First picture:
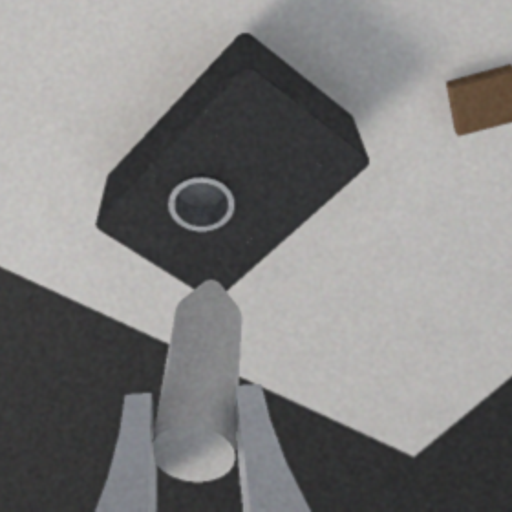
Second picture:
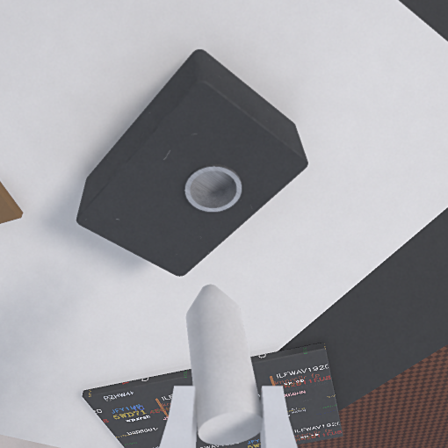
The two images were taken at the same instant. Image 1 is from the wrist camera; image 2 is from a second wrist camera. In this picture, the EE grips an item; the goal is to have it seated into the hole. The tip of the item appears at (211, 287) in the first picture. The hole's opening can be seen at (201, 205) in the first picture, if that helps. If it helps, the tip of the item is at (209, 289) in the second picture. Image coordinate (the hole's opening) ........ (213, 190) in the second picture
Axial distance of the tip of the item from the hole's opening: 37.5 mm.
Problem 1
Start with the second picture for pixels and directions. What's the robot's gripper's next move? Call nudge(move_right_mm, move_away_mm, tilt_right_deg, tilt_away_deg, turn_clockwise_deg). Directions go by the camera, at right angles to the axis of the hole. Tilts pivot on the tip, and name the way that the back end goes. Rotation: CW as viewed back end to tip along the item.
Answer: nudge(3.1, -5.6, -5, -1, 0)
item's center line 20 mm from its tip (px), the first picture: (203, 361)
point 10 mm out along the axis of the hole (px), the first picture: (200, 228)
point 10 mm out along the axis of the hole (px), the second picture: (215, 209)
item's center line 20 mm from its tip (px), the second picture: (219, 352)
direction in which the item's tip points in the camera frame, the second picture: [-0.15, -0.64, 0.75]
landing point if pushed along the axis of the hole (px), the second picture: (204, 204)
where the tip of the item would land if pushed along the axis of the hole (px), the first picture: (211, 188)
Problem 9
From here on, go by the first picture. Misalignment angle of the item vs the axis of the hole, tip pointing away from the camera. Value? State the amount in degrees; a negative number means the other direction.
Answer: 1
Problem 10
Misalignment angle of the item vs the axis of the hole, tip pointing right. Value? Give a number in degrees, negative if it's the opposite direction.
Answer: 5
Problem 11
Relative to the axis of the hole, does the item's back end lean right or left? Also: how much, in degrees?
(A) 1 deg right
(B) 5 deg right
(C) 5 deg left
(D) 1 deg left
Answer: C
